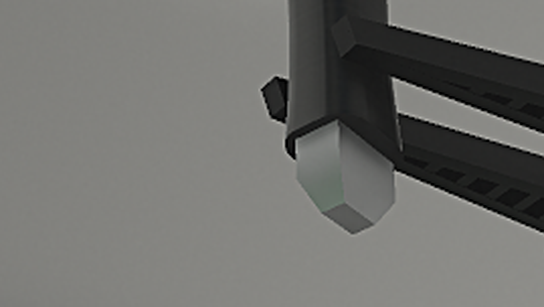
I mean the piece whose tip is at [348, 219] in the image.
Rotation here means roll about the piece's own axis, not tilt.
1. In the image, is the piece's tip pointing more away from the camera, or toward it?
toward
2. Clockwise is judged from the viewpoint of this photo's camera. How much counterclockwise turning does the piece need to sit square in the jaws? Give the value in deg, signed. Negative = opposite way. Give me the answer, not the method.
+13
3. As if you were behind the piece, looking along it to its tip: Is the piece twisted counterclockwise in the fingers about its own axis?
yes
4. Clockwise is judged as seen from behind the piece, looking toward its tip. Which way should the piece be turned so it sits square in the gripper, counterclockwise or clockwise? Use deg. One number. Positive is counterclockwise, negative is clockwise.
-13
